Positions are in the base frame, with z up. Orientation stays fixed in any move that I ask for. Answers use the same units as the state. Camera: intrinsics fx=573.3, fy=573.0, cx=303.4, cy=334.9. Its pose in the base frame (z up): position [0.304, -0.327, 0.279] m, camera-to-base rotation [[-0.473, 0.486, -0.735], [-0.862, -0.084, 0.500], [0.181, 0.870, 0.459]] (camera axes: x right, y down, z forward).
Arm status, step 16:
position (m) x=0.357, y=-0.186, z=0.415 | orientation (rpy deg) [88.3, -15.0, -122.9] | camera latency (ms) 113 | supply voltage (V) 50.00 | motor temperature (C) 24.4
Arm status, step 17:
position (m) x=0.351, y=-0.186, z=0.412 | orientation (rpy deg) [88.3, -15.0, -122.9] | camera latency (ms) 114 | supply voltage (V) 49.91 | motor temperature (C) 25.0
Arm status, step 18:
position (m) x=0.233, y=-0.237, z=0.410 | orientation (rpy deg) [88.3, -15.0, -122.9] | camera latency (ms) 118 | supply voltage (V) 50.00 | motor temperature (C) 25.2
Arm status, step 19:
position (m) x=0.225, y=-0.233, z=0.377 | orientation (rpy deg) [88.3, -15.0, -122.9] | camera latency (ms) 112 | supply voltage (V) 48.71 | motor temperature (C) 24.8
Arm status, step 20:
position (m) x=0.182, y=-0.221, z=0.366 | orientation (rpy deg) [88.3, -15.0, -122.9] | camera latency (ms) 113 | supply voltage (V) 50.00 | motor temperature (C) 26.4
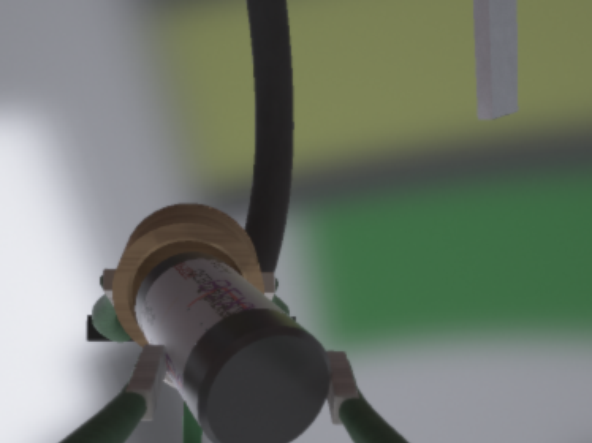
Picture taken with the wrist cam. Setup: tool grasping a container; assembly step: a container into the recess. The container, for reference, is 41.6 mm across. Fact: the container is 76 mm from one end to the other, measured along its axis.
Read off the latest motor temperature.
26.4 C
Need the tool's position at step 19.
x=0.225, y=-0.233, z=0.377
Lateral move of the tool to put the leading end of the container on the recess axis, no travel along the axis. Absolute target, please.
x=0.182, y=-0.221, z=0.369
